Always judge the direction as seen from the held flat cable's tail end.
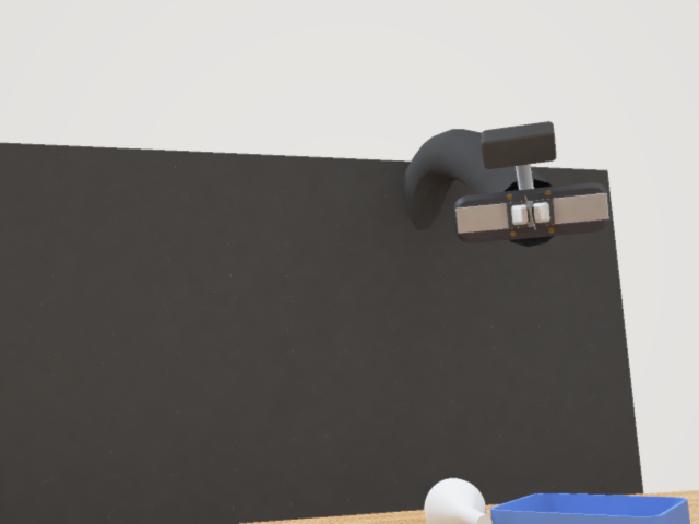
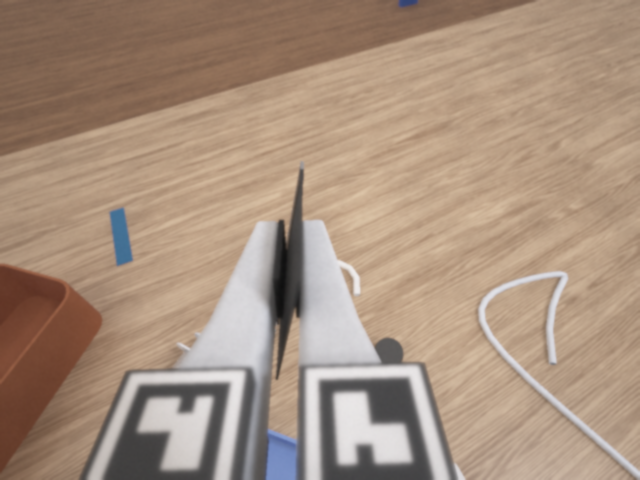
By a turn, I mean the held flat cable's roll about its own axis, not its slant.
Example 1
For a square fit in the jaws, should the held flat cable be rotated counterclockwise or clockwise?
counterclockwise
